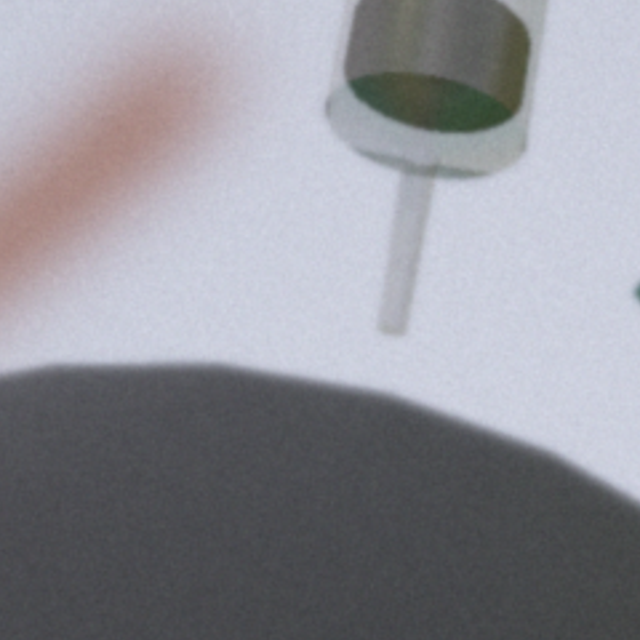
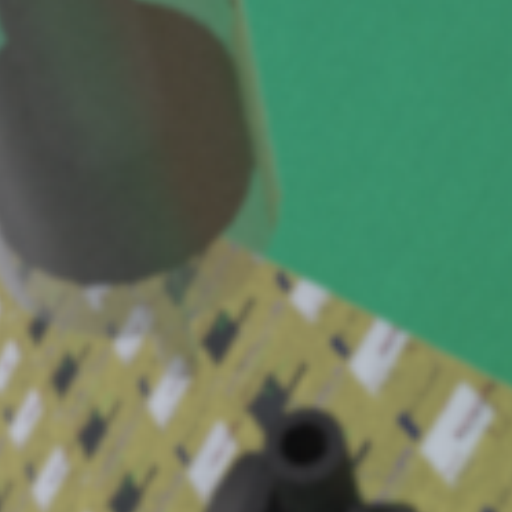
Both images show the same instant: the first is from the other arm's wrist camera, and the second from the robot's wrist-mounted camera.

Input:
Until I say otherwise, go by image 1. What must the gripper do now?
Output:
Swing the gripped syringe's back end 2.1° to the left, pivoting on its tip. Shift the gripped syringe 7.6 mm to the right and 2.2 mm further from the camera. Then guide it straight in.
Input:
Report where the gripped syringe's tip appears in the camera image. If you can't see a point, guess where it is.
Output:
(391, 331)
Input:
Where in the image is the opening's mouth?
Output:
(449, 483)
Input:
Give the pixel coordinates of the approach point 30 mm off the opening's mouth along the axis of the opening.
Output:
(482, 204)
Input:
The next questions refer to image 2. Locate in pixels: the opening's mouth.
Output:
(304, 444)
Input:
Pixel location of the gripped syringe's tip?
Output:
(181, 365)
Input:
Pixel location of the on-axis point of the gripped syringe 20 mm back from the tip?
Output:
(137, 227)
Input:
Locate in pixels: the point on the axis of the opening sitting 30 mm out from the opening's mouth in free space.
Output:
(245, 256)
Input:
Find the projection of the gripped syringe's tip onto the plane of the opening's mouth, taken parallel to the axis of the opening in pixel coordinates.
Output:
(213, 445)
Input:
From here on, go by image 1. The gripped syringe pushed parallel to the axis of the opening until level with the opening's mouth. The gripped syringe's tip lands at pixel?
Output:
(373, 468)
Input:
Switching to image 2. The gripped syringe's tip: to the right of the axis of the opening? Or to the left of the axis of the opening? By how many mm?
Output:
7.4 mm left
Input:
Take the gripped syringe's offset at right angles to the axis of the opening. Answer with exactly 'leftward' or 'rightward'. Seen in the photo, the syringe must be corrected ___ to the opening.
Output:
rightward
